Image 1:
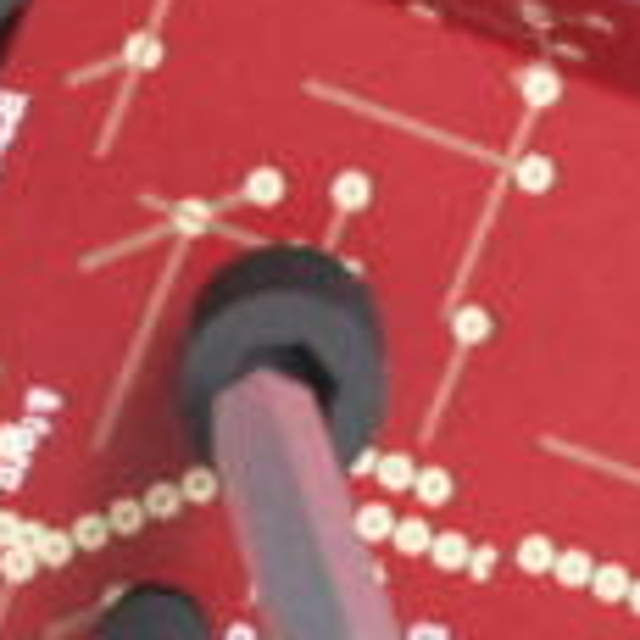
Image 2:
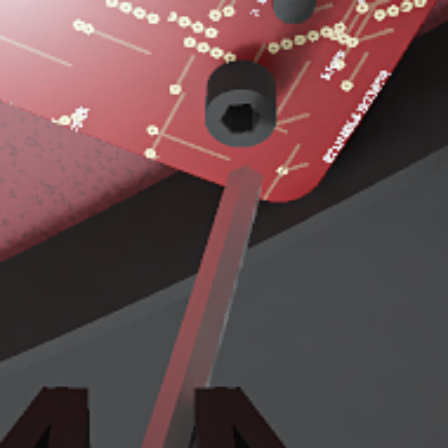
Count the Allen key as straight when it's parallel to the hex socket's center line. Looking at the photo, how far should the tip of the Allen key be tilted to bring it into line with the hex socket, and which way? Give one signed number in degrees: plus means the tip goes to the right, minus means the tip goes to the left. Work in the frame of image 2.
-8.7°

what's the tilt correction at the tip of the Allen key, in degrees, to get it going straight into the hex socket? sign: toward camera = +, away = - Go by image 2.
+4.8°

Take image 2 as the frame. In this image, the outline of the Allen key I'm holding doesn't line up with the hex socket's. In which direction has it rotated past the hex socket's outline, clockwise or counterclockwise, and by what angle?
Counterclockwise, 23.2°.

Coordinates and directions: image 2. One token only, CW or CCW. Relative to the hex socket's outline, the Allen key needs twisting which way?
CW

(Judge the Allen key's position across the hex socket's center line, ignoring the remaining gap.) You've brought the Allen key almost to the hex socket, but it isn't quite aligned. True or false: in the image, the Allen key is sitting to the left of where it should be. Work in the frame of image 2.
False

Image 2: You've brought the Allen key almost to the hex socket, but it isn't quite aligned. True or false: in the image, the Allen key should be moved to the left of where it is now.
True

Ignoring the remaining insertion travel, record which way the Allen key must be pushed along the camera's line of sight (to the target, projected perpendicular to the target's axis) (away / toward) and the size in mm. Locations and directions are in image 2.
Toward, 2 mm

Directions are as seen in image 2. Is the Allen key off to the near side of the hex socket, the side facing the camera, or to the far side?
far
